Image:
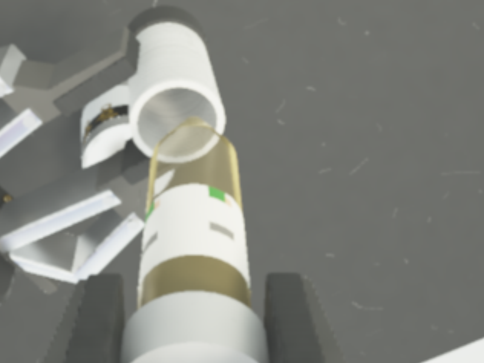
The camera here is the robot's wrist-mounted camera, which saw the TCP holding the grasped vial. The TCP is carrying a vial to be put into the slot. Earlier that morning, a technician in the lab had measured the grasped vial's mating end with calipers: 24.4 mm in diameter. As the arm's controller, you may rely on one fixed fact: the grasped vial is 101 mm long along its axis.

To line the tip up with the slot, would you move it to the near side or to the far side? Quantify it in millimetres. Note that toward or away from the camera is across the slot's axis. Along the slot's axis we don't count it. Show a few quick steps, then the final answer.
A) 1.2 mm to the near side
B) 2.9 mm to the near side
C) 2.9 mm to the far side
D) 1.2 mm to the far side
Tip at (193, 124), slot at (177, 123)
Gap along the axis ≈ 0.5 mm
Pushed straight in, it lands at (193, 123)
Its miss has a component of 3.4 px to the far side
Scale that way ≈ 2.75 px/mm
Offset = 3.4 / 2.75 = 1.2 mm
Answer: A
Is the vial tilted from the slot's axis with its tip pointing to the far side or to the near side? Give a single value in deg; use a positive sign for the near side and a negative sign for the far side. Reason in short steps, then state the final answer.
Tip at (193, 124)
50 mm back along its center line: (194, 224)
If it were straight, that would be at (214, 224)
The difference has a component of 3.1 px to the near side
At about 3.09 px/mm, that's 3.1 / 3.09 = 1.0 mm
Its tail end leans asin(1.0 / 50) = 1° that way, so its tip points to the far side
Answer: -1
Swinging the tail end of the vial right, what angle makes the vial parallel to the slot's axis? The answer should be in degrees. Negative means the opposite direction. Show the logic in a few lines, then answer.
Tip at (193, 124)
50 mm back along its center line: (194, 224)
If it were straight, that would be at (214, 224)
The difference has a component of 20.2 px left
At about 3.99 px/mm, that's 20.2 / 3.99 = 5.1 mm
Its tail end leans asin(5.1 / 50) = 6° that way, so its tip points right
Answer: +6
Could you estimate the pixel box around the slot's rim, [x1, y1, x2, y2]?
[136, 86, 217, 157]
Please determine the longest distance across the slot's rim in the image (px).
81 px
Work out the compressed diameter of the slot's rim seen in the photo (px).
70 px
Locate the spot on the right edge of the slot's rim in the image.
(217, 115)
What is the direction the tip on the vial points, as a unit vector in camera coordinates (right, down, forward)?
[0.00, -0.55, 0.84]
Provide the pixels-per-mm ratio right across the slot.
3.2
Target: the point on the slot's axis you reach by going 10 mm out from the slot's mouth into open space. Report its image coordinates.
(180, 140)
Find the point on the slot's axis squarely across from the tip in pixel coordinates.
(177, 124)
